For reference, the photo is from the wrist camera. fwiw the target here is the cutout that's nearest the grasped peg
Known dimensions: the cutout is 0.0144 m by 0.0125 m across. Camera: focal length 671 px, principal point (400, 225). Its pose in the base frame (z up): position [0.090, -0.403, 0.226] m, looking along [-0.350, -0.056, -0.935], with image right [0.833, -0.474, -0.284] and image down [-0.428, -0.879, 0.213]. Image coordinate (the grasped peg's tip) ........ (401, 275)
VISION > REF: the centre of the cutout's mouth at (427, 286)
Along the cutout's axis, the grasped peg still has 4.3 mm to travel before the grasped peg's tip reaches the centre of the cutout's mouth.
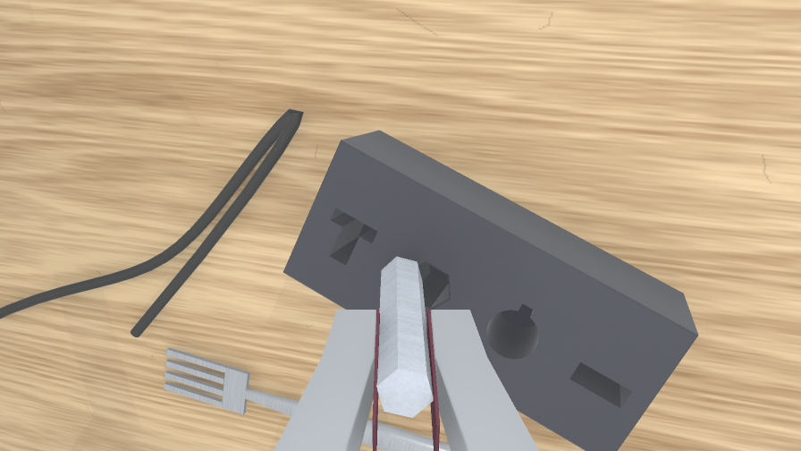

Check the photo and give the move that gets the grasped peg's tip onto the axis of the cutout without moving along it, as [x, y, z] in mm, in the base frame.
[4.0, -7.0, 0.0]
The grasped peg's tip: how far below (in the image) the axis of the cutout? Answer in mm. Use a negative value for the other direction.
-4.1
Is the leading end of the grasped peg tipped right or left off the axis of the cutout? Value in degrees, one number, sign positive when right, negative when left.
-17
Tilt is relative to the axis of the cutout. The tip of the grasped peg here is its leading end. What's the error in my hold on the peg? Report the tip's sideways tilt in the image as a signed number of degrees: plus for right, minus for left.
-17°
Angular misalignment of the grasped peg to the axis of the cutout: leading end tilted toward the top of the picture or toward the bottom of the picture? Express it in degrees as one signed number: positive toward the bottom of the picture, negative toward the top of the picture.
-7
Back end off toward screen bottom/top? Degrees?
Toward screen bottom, 7°
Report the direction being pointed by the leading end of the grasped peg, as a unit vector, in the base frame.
[-0.19, 0.25, -0.95]
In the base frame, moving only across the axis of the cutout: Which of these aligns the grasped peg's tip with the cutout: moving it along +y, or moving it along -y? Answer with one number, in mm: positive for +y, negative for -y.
-7.0
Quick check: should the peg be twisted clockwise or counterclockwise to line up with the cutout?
clockwise
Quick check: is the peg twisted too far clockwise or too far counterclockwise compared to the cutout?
counterclockwise
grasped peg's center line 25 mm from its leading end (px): (402, 314)
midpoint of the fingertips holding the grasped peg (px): (403, 327)
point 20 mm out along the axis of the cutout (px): (409, 308)
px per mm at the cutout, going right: 3.2
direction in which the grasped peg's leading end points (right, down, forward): [-0.01, -0.34, 0.94]
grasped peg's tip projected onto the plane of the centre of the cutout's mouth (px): (405, 271)
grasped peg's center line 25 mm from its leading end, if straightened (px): (375, 302)
